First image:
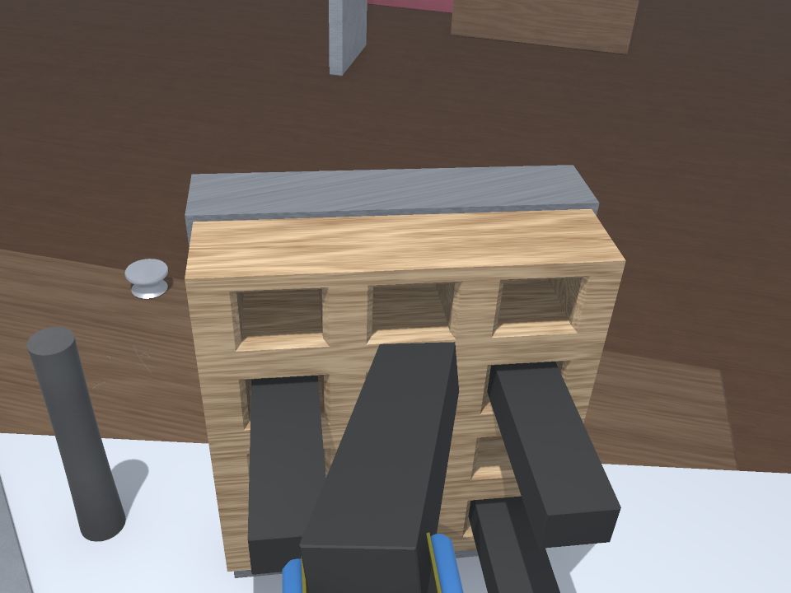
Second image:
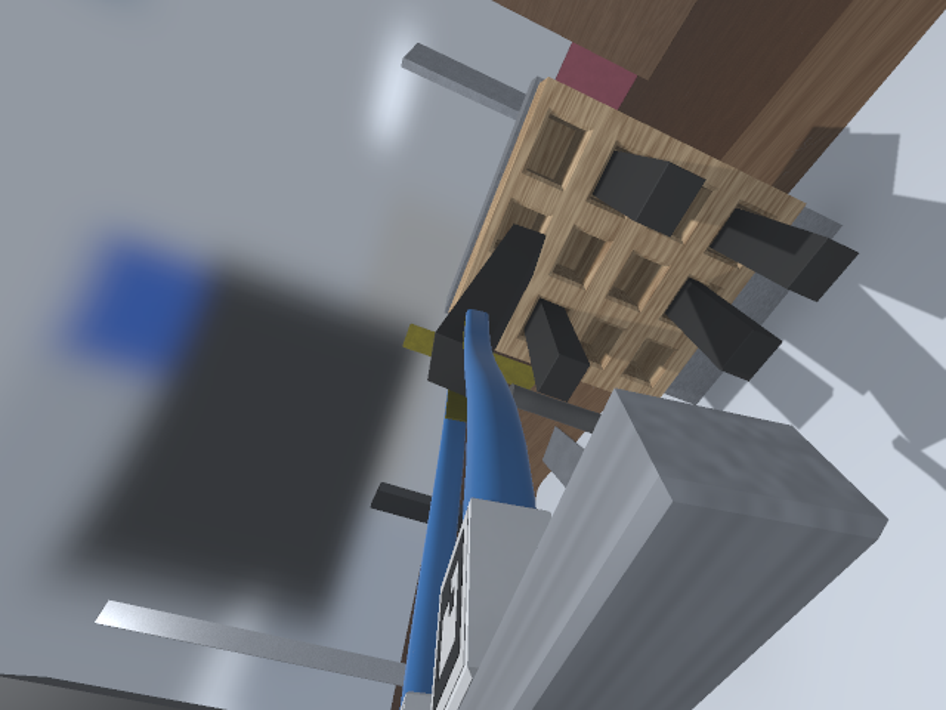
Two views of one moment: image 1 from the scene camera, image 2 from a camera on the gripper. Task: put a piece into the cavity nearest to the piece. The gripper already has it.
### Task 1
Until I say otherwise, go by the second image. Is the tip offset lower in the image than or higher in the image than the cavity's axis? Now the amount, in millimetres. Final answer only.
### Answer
Lower, 2.0 mm

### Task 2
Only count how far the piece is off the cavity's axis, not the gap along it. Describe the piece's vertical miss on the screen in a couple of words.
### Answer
Too far down

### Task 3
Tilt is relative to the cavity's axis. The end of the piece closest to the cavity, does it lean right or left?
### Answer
It leans right.

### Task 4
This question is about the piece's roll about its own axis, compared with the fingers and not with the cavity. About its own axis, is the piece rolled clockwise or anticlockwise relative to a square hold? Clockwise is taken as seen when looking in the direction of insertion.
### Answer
Clockwise

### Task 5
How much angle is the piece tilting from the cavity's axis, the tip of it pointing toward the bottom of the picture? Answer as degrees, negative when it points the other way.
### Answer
-10

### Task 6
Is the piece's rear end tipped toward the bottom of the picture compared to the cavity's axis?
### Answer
Yes

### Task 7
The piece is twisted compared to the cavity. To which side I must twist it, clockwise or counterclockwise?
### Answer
Clockwise

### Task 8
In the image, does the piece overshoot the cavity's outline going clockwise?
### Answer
No.
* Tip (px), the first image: (419, 367)
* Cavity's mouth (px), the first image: (413, 313)
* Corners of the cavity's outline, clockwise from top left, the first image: (373, 290), (456, 286), (450, 335), (372, 339)
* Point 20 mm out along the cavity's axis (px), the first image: (423, 354)
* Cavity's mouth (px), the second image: (520, 233)
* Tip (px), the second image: (523, 250)
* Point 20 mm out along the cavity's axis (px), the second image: (523, 243)
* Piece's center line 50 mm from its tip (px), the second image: (490, 305)
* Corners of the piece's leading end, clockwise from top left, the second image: (514, 223), (546, 234), (533, 275), (502, 264)
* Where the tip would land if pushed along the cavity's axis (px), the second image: (519, 237)
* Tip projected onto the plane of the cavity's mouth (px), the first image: (407, 315)

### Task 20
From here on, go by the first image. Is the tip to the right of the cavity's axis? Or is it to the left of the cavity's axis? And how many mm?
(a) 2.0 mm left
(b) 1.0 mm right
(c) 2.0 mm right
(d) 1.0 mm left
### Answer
a

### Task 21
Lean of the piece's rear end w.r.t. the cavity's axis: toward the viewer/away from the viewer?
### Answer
Toward

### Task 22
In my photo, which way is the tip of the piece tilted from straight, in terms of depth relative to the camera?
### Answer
Away from the camera
